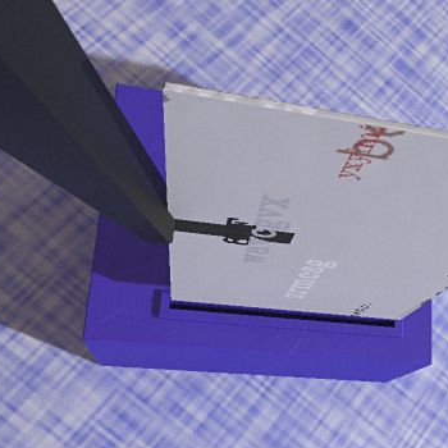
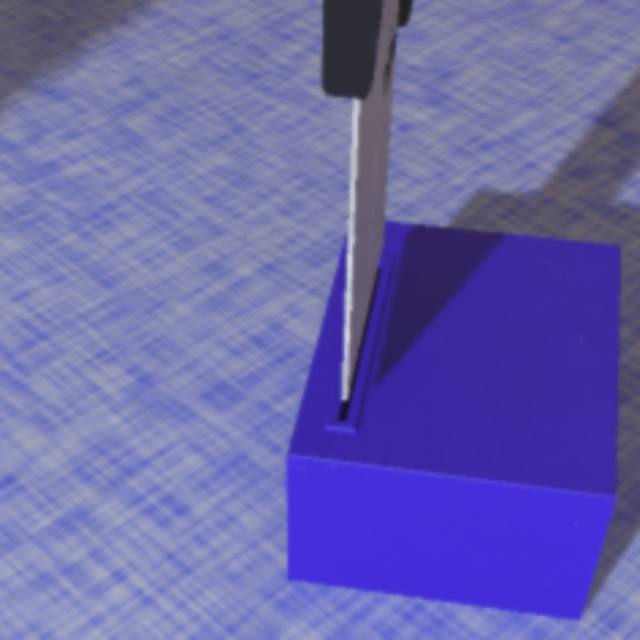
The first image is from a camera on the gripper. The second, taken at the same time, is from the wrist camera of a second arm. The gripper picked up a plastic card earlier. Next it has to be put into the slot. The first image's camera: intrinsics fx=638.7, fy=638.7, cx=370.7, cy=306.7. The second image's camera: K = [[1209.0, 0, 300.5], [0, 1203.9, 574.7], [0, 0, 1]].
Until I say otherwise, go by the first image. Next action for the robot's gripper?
It's lined up and straight, so slide it straight in.
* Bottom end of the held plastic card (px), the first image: (291, 308)
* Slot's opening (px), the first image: (287, 314)
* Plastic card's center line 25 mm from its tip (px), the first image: (312, 279)
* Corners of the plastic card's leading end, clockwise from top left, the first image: (178, 296), (394, 316), (394, 319), (177, 300)
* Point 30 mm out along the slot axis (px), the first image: (312, 281)
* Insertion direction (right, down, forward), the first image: [-0.28, 0.23, 0.93]
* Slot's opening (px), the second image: (361, 335)
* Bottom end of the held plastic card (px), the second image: (364, 316)
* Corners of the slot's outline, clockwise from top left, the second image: (375, 260), (383, 261), (347, 420), (337, 419)
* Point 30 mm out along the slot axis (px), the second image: (368, 215)
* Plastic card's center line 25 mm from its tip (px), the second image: (369, 214)
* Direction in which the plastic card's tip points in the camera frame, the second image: [0.00, 0.64, 0.77]
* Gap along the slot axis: 5 mm
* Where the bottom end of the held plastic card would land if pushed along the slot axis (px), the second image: (363, 335)
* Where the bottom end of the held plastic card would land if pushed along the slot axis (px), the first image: (287, 313)
